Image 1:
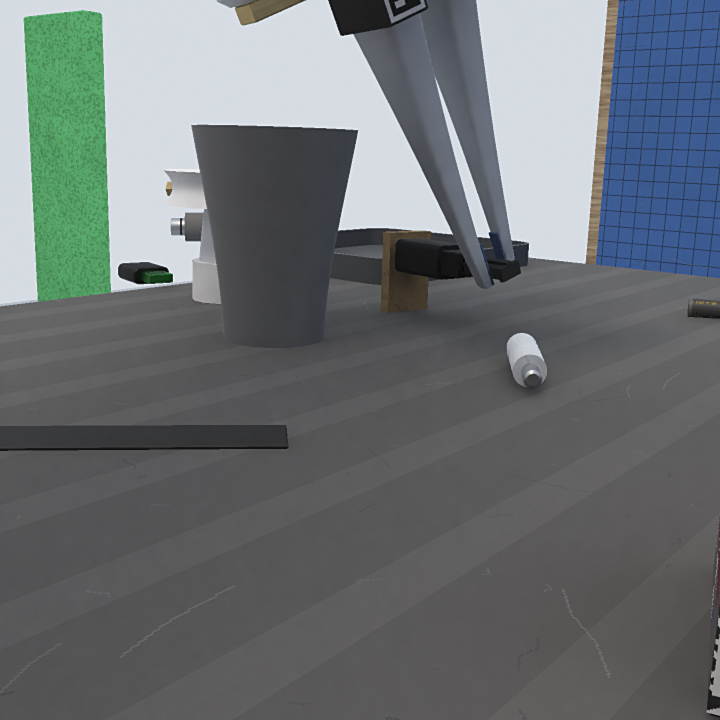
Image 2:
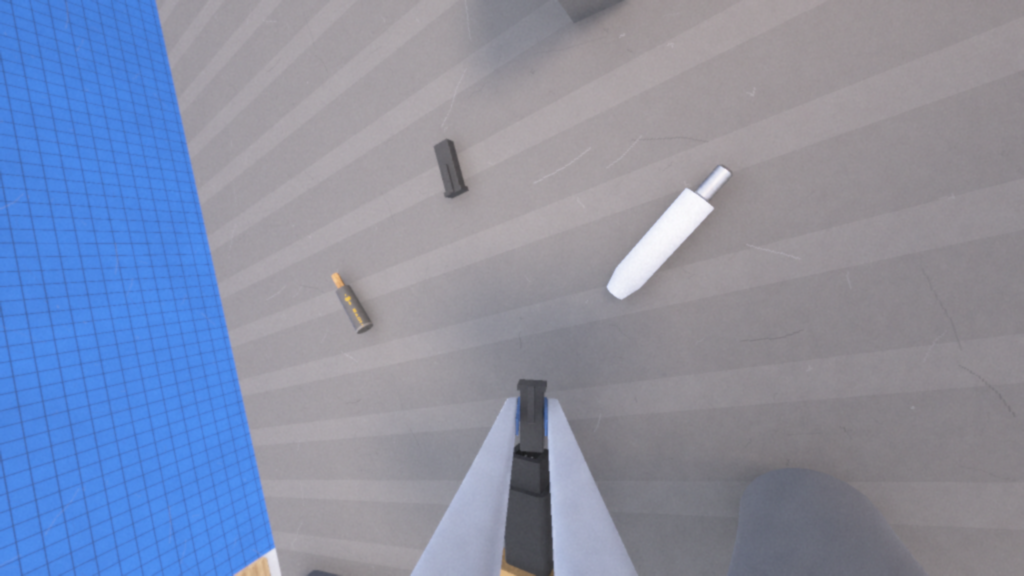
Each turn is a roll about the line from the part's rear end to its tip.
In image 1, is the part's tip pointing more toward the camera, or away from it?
away
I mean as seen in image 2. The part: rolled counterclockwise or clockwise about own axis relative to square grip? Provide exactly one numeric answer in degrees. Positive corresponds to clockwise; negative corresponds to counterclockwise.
6
